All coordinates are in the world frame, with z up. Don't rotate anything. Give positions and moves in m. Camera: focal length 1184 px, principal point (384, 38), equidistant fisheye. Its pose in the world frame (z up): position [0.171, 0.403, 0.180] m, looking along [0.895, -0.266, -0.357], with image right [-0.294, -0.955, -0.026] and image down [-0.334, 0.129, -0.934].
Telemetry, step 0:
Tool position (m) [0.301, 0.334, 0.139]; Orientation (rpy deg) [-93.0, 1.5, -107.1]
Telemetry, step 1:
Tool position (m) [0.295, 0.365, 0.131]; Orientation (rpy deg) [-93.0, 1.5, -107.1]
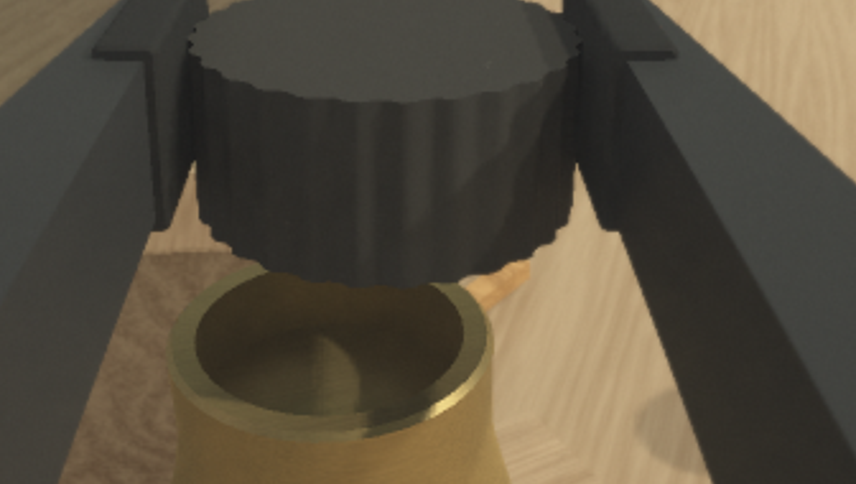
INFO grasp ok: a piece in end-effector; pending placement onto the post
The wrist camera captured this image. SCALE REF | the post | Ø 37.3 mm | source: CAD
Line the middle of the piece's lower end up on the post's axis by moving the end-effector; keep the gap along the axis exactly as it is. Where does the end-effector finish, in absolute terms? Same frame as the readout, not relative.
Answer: [0.292, 0.373, 0.131]
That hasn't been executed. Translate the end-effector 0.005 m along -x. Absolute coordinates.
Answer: [0.290, 0.365, 0.131]
